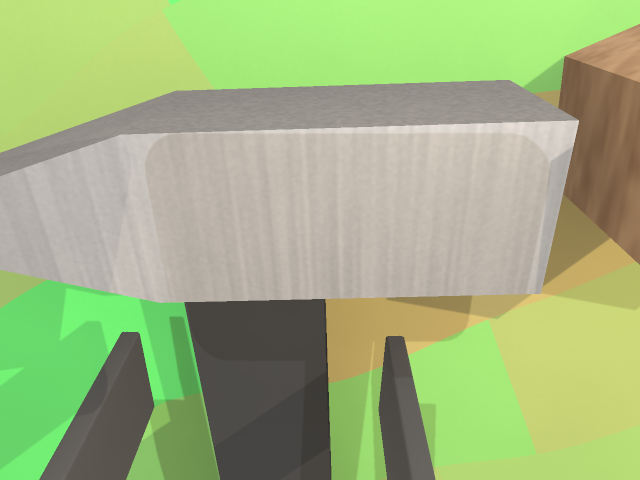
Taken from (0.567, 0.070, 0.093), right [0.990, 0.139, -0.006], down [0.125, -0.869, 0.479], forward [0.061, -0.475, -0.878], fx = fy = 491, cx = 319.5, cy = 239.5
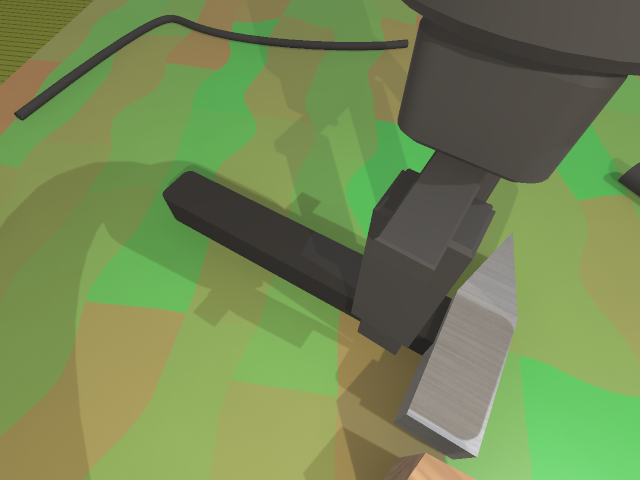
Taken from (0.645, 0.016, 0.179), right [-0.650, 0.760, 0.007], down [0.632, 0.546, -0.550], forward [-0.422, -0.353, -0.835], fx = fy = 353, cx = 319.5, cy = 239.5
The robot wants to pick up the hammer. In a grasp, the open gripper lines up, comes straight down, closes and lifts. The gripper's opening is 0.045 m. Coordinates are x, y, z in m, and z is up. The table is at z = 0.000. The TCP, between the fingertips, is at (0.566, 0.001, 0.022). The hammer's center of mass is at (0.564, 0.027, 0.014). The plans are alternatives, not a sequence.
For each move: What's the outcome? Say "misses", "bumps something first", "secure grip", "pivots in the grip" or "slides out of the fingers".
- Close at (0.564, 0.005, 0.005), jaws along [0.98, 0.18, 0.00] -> secure grip
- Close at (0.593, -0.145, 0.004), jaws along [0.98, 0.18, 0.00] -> pivots in the grip
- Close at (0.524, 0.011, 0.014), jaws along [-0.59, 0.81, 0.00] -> bumps something first
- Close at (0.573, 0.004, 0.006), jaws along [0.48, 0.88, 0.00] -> bumps something first
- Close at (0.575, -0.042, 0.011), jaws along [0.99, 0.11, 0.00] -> pivots in the grip
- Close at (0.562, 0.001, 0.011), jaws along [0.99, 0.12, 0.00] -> secure grip
